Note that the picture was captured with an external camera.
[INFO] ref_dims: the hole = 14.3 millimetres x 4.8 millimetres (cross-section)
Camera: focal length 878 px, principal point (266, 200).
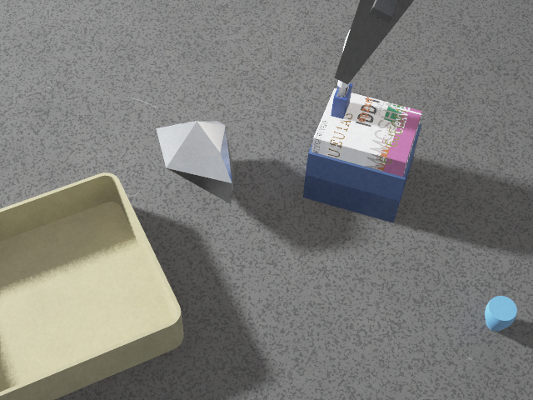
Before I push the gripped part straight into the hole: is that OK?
Yes. It's lined up and straight, so slide it straight in.
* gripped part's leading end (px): (343, 90)
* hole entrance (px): (343, 90)
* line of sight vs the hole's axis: 50 deg
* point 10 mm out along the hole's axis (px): (345, 79)
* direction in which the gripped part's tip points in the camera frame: [-0.06, 0.67, 0.74]
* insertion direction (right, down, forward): [-0.06, 0.67, 0.74]
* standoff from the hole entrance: 0.2 mm
